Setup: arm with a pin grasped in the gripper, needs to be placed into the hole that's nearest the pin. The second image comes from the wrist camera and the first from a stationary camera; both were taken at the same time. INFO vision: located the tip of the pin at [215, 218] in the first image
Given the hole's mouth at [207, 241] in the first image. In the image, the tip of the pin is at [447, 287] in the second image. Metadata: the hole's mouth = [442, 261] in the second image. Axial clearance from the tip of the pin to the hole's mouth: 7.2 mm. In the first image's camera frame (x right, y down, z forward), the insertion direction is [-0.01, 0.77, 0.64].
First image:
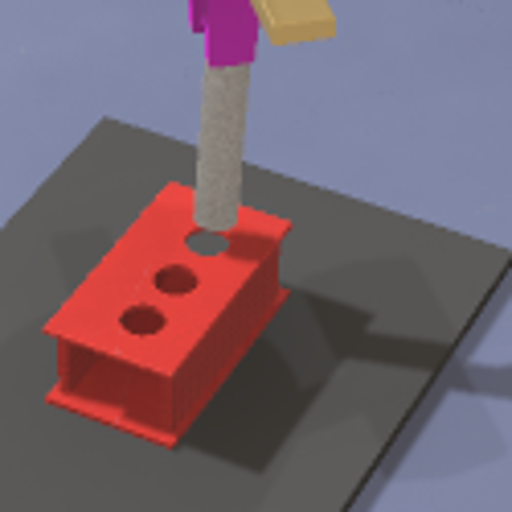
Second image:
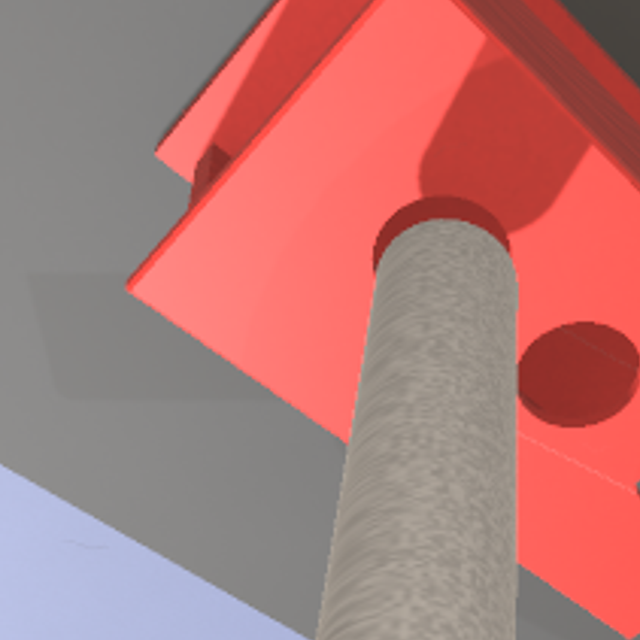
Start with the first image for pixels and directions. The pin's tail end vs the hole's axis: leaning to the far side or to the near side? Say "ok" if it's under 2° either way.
Far side
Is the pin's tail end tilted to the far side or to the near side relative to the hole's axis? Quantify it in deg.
6° to the far side
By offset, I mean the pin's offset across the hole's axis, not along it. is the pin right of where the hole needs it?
yes
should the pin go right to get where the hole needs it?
no
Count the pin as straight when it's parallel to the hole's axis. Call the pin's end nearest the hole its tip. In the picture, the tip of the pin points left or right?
left
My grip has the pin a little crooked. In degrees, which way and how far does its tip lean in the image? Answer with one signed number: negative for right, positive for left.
3°
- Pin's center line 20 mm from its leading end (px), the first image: [220, 153]
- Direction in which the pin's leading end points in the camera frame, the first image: [-0.06, 0.82, 0.56]
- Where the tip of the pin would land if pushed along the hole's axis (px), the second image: [443, 239]
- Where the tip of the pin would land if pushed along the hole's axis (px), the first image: [215, 240]
